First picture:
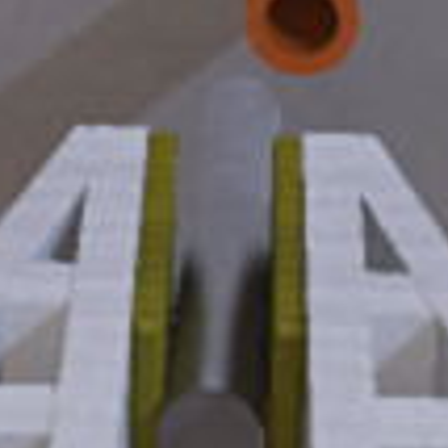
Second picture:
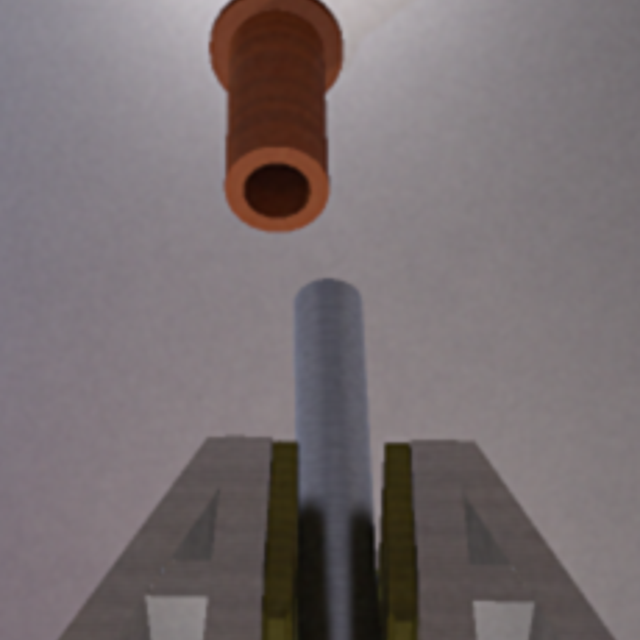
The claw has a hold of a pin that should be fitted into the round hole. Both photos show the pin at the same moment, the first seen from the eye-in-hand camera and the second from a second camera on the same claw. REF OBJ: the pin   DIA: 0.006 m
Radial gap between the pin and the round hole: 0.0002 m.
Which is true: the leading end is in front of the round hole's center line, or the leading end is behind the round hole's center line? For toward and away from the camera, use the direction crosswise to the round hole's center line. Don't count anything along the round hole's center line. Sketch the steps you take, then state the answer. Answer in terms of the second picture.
The second picture: leading end at [328, 305], round hole at [277, 191]
The first picture: leading end at [241, 113], round hole at [301, 20]
Let g be the gap along the axis, d the offset away from the second picture's camera, and s the offset to the right in the second picture
s ≈ 4.4 mm
In the second picture it looks 9.4 mm out along the axis: 0.62 g + 0.78 d - 0.02 s = 9.4
In the first picture it looks 7.1 mm out along the axis: 0.37 g - 0.93 d + 0.01 s = 7.1
Solving: g = 16.6 mm, d = -1.0 mm
Answer: In front
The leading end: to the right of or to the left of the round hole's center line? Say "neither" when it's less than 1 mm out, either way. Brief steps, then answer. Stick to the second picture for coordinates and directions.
Leading end at [328, 305], round hole at [277, 191]
Gap along the axis ≈ 16.5 mm
Pushed straight in, it lands at [323, 181]
Its miss has a component of 47.0 px to the right
Scale that way ≈ 10.69 px/mm
Offset = 47.0 / 10.69 = 4.4 mm
Answer: Right
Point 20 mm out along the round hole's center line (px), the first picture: [297, 123]
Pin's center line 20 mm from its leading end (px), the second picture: [334, 484]
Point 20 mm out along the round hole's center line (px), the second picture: [277, 343]
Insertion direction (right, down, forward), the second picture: [-0.03, -0.82, 0.57]
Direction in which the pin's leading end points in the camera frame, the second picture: [-0.03, -0.82, 0.57]
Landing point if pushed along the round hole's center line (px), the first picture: [250, 29]
